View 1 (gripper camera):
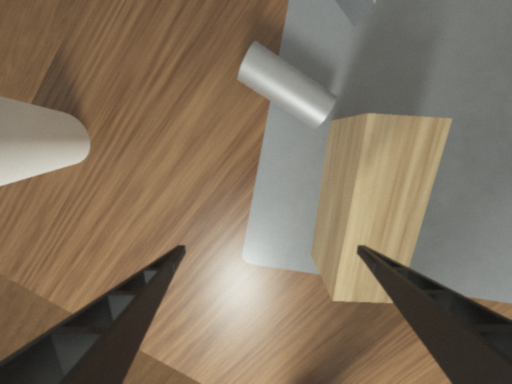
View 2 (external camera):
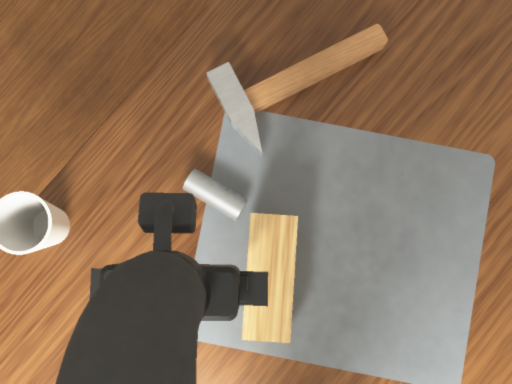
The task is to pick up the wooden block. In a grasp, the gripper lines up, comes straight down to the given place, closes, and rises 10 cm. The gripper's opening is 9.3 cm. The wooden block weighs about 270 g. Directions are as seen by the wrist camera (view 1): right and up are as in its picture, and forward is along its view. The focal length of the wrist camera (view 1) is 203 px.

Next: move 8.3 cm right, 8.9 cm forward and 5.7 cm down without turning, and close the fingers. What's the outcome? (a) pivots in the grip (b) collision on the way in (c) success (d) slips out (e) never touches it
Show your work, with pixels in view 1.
Open fingertips: (301, 281) and (395, 281)
Their height above the table: 2.5 cm
Way in: clear.
Between the pads: nothing. They close 0.8 cm to the side of it.
Answer: e

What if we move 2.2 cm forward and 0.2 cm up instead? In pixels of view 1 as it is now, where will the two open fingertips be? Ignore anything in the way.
(197, 236) and (340, 236)
